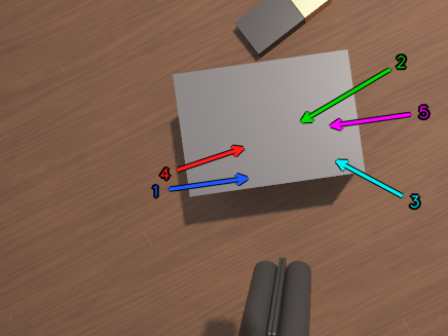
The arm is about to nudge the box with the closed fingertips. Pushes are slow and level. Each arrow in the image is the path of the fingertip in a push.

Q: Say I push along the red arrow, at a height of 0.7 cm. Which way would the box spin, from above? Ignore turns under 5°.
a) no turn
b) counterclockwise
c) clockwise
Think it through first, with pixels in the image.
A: The push goes from [178, 169] to [242, 148].
In the image, it goes mostly right.
The center of mass is at [275, 129]. Projected to the push's height, it's at [279, 133].
The push's line passes through the center of mass.
Pushing right, through the center of mass, slides it with almost no turn.
Answer: a
